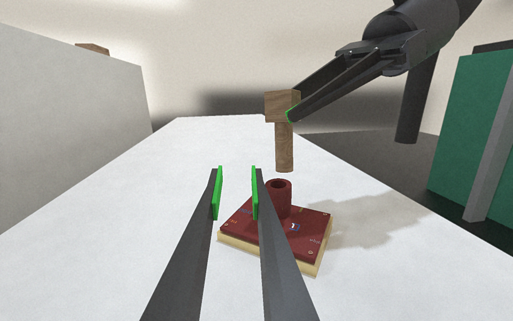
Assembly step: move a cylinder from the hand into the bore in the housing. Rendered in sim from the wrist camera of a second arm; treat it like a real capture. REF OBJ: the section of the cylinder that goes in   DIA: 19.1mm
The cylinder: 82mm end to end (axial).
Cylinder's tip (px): (284, 170)
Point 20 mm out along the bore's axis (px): (277, 168)
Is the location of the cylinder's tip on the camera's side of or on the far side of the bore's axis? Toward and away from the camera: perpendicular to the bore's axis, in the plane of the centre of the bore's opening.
Camera's side
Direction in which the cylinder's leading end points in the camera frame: [0.04, 0.98, 0.20]
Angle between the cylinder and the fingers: 63°
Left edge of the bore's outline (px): (269, 184)
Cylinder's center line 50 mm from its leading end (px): (283, 123)
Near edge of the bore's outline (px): (278, 188)
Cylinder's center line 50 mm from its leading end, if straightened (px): (284, 124)
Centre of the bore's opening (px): (278, 184)
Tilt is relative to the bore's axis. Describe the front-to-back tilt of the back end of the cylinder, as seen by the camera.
Leaning away from the camera
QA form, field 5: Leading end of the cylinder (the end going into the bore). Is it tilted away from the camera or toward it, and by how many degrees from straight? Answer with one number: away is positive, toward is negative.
-11°
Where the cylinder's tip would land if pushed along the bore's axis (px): (284, 188)
